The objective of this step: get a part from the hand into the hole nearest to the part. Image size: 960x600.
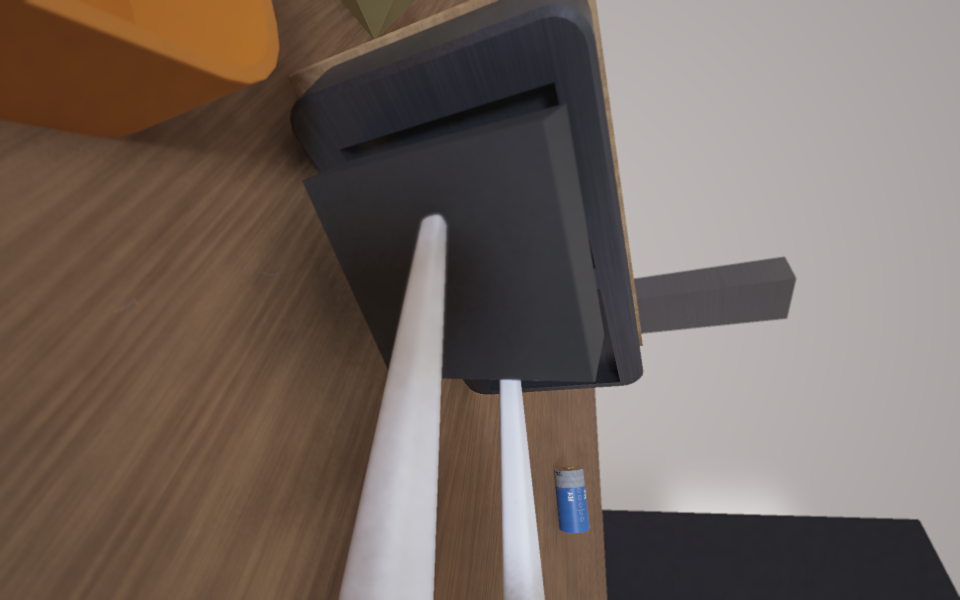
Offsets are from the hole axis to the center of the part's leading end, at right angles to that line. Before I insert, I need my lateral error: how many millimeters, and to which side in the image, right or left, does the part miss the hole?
2.2 mm, right
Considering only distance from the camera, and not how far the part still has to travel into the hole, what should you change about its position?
Move it farther from the camera
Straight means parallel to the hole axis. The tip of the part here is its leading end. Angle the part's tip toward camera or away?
toward
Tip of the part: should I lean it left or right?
Left.
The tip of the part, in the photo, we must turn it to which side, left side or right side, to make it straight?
left
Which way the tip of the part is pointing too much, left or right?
It points too much to the right.
